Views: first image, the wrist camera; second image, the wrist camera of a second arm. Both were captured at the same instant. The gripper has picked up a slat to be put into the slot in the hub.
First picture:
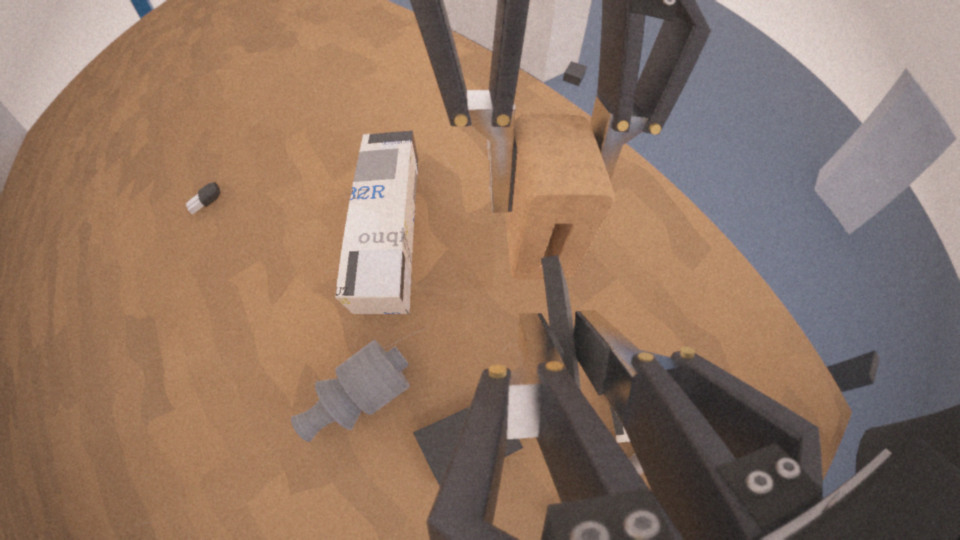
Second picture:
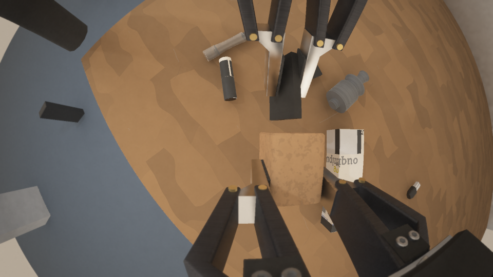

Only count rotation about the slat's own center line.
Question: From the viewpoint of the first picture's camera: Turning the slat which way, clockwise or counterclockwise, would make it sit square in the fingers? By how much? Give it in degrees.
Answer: 20° clockwise
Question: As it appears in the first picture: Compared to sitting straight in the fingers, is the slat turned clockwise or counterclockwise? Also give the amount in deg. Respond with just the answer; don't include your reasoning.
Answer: 20° counterclockwise
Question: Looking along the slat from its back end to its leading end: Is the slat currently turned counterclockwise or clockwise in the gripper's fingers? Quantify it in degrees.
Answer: 20° counterclockwise
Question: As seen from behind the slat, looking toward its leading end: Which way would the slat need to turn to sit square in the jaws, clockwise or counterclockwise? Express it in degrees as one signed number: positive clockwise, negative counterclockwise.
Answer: +20
